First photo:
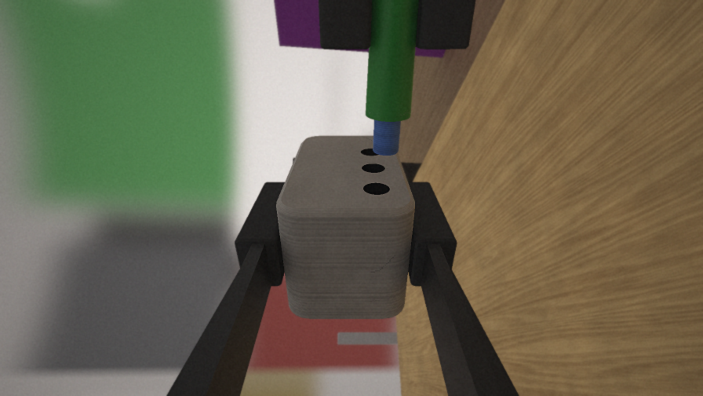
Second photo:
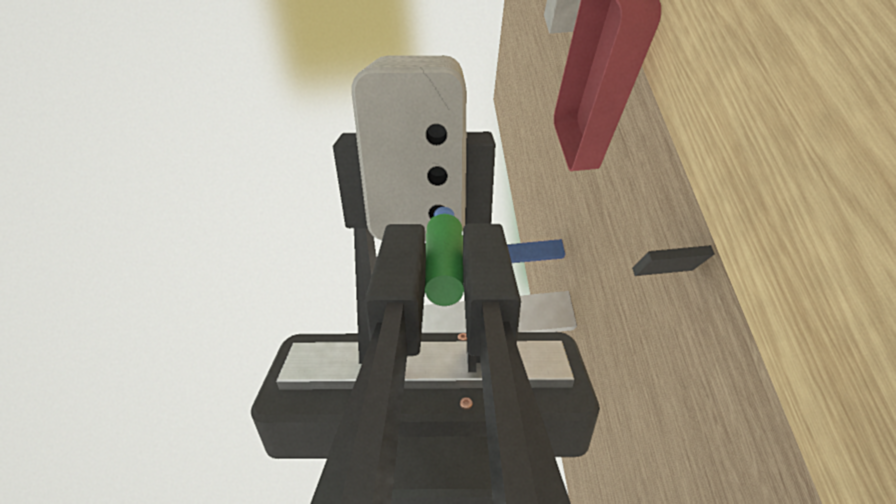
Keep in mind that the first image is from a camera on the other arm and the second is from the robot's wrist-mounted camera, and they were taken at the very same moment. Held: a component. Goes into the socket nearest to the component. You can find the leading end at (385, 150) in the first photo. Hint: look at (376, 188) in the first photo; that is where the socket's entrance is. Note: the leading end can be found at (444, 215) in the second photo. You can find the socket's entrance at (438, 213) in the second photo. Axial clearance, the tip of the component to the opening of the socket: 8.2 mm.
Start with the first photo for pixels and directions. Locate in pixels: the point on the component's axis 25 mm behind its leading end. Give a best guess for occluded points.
(393, 29)
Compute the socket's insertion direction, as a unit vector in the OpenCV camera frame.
[0.00, 0.88, 0.48]
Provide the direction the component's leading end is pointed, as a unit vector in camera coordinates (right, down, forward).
[0.00, 0.86, 0.50]
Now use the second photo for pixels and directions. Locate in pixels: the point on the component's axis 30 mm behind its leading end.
(444, 276)
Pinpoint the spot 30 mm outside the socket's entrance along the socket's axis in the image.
(435, 265)
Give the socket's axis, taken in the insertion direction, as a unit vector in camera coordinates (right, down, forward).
[0.00, -0.51, 0.86]
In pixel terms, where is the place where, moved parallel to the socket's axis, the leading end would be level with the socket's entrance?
(444, 204)
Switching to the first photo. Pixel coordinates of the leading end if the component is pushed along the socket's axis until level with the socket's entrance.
(383, 182)
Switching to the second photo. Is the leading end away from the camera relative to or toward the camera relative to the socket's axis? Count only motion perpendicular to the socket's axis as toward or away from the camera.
toward
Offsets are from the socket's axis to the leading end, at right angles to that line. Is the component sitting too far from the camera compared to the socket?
No
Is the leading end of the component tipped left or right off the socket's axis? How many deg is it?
left, 0.4 degrees
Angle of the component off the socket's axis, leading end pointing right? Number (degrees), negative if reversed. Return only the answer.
-0.4
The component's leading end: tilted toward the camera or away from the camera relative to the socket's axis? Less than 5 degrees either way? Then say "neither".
neither
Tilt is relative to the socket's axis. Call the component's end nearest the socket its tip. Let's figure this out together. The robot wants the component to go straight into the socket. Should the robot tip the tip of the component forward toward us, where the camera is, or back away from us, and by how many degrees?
Back away from us, 1.8 degrees.
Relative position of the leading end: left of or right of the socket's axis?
right
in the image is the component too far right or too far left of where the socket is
too far right
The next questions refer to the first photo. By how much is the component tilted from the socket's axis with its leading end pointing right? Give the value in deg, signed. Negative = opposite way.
-0.5
